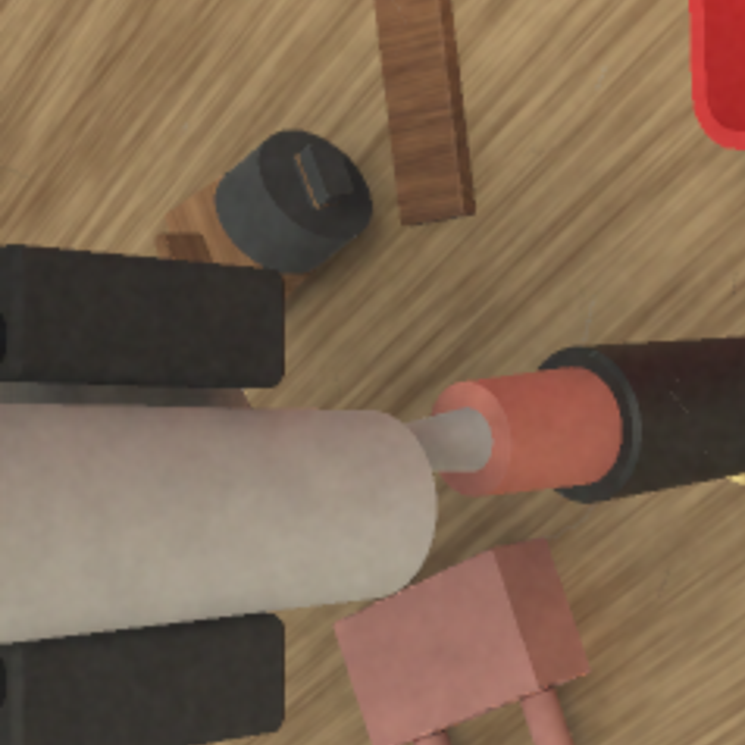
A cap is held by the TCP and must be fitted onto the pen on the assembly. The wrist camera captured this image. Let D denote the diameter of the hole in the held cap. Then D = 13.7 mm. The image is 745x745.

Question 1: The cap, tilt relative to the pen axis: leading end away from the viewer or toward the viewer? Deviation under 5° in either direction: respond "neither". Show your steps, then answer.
If it were straight, the cap would be seen about 52° from end-on
It's seen about 49° from end-on
Its tail end leans 52 - 49 = 3° toward the viewer, so its leading end points away from the viewer
Final answer: neither
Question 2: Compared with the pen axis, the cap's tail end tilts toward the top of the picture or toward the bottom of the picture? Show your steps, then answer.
Leading end at (370, 504)
20 mm back along its center line: (153, 515)
If it were straight, that would be at (148, 540)
The difference has a component of 24.2 px toward the top of the picture
At about 13.16 px/mm, that's 24.2 / 13.16 = 1.8 mm
Its tail end leans asin(1.8 / 20) = 5° that way, so its leading end points toward the bottom of the picture
Final answer: Up
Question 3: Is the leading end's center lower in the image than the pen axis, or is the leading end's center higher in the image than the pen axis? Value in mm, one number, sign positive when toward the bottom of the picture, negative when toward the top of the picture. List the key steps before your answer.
Leading end at (370, 504), pen at (386, 449)
Gap along the axis ≈ 2.4 mm
Pushed straight on, it lands at (393, 500)
Its miss has a component of 51.1 px toward the bottom of the picture
Scale that way ≈ 11.18 px/mm
Offset = 51.1 / 11.18 = 4.6 mm
Final answer: +4.6
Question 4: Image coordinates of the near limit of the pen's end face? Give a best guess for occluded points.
(400, 447)
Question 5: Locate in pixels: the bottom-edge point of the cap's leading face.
(378, 598)
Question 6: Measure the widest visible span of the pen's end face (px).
41 px
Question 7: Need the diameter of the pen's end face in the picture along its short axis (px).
28 px
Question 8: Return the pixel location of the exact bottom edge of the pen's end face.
(389, 470)
